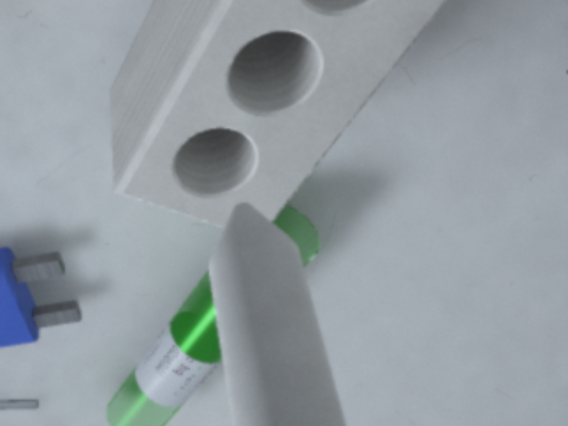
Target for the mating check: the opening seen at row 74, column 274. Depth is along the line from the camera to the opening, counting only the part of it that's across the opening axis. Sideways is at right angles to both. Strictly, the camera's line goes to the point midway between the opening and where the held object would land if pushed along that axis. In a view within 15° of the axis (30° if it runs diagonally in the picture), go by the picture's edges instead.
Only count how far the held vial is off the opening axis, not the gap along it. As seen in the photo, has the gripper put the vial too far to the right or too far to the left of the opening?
It has put it too far to the left.
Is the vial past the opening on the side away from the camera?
Yes
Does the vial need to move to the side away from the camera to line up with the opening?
No
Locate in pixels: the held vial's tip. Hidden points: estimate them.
(242, 210)
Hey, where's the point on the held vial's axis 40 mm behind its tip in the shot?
(282, 395)
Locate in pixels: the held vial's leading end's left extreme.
(232, 213)
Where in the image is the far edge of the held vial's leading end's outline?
(244, 218)
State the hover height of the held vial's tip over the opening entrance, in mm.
26.8 mm
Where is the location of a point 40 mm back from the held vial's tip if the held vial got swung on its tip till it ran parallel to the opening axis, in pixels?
(282, 395)
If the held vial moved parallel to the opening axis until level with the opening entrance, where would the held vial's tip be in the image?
(223, 122)
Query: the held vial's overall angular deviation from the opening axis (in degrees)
0°
